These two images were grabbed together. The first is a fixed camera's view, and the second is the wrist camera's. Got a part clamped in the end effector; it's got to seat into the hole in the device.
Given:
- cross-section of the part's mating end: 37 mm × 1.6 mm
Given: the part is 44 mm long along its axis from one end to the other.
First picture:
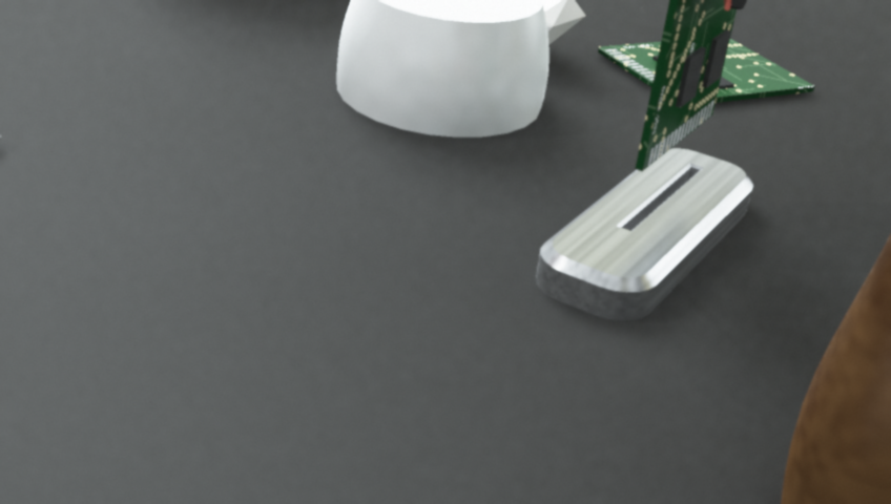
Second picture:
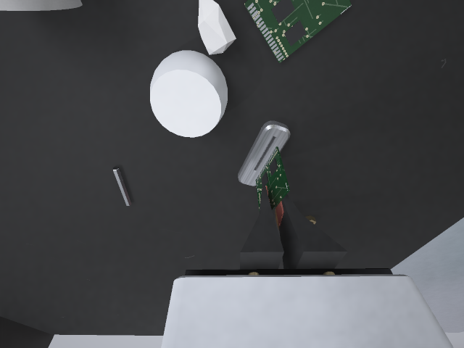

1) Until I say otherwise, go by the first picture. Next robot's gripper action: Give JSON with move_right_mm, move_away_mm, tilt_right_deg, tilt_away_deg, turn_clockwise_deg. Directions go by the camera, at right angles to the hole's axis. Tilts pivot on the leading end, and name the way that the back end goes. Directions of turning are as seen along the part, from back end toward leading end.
{"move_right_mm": -0.2, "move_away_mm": 0.1, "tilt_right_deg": 0, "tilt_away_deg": 0, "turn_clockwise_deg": 0}
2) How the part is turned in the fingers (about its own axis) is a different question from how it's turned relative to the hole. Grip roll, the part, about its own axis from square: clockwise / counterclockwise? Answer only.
clockwise
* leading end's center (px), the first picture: (675, 141)
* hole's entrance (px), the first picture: (662, 195)
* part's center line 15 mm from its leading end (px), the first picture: (691, 70)
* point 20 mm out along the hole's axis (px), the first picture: (682, 103)
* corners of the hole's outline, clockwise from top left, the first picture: (620, 225), (691, 164), (701, 167), (630, 229)
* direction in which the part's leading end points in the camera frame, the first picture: [-0.12, 0.87, 0.48]
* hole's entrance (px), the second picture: (264, 155)
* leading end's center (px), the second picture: (266, 164)
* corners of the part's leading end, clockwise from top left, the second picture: (276, 146), (278, 146), (257, 180), (255, 179)
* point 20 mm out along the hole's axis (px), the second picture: (267, 170)
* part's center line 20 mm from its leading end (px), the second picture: (269, 182)
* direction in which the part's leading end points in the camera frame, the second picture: [0.00, -0.70, 0.72]
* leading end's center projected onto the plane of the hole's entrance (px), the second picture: (264, 155)
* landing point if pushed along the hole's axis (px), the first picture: (663, 195)
